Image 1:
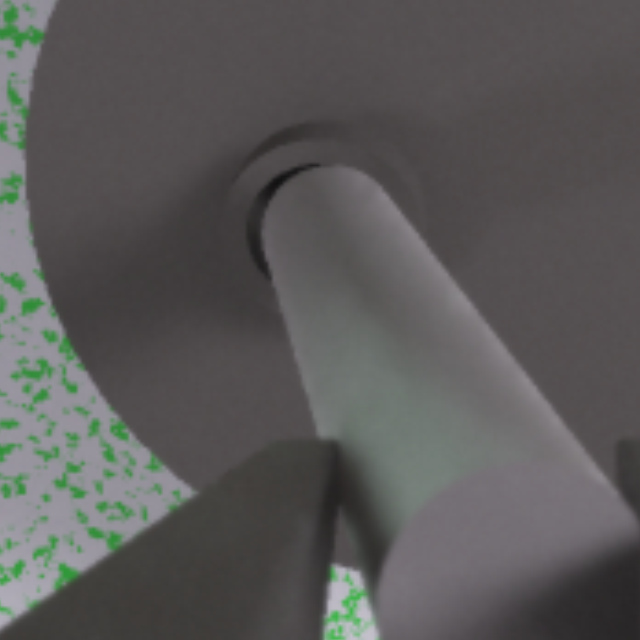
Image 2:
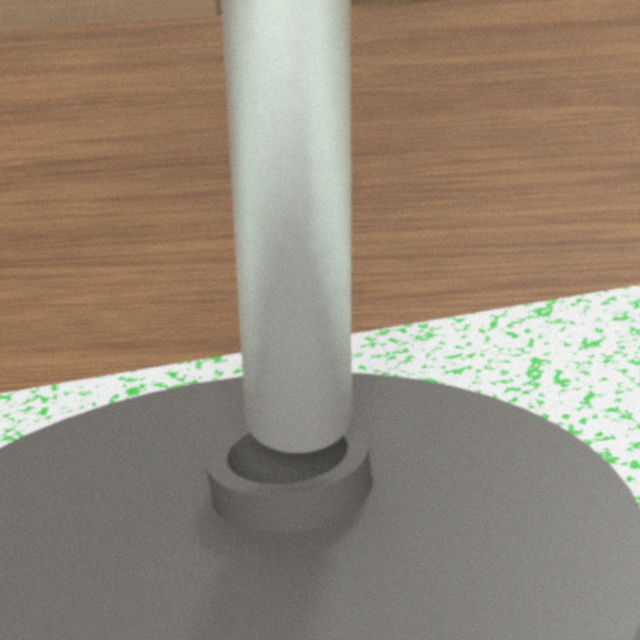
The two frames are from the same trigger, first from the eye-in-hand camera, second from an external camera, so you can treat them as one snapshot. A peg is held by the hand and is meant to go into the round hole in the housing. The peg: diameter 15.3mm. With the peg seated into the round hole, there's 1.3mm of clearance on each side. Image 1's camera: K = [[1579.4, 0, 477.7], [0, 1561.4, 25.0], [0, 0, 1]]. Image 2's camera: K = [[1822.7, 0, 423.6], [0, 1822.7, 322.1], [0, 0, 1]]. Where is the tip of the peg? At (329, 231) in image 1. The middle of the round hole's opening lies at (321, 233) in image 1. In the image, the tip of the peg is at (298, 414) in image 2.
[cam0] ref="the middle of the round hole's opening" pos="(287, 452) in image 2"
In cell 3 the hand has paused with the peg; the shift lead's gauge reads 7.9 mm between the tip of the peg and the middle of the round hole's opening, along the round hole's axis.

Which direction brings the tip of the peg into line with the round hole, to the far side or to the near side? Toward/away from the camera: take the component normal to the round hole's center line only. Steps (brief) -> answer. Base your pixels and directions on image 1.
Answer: Image 1: leading end at (329, 231), round hole at (321, 233)
Image 2: leading end at (298, 414), round hole at (287, 452)
Let g be the gap along the axis, d the offset away from image 1's camera, and s the offset to the right in image 1
s ≈ 0.8 mm
In image 1 it looks -0.4 mm out along the axis: 0.42 g + 0.91 d = -0.4
In image 2 it looks 5.1 mm out along the axis: 0.87 g + 0.36 d - 0.35 s = 5.1
Solving: g = 7.9 mm, d = -4.1 mm
Final answer: Far side

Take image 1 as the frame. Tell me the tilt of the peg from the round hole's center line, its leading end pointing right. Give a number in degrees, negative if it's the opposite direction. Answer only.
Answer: -9

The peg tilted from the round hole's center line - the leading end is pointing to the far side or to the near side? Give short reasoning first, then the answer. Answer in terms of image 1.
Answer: Leading end at (329, 231)
50 mm back along its center line: (394, 356)
If it were straight, that would be at (269, 475)
The difference has a component of 131.0 px to the near side
At about 10.74 px/mm, that's 131.0 / 10.74 = 12.2 mm
Its rear end leans asin(12.2 / 50) = 14° that way, so its leading end points to the far side
Final answer: Far side
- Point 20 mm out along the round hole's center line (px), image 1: (301, 309)
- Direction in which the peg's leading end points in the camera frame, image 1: [-0.20, -0.08, 0.98]
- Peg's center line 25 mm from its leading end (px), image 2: (294, 282)
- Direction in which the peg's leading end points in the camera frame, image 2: [-0.02, 0.74, 0.67]
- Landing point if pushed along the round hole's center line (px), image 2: (304, 462)
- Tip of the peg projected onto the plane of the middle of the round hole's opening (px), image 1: (336, 204)
